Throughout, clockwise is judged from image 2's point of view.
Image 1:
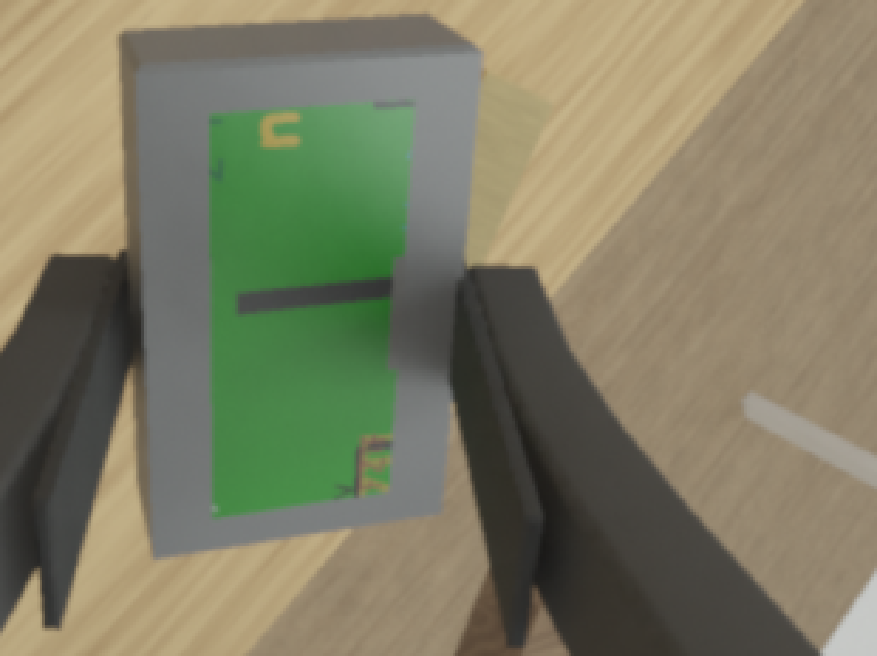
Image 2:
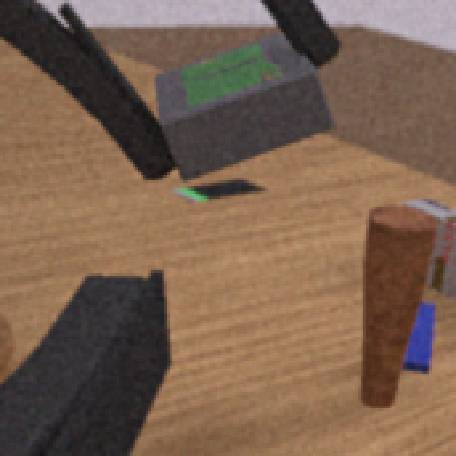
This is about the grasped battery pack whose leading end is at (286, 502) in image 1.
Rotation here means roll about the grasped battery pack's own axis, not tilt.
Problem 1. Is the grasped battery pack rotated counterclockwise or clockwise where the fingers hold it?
clockwise
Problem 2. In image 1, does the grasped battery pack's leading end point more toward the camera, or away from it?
away
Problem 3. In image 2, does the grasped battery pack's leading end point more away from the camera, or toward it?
toward
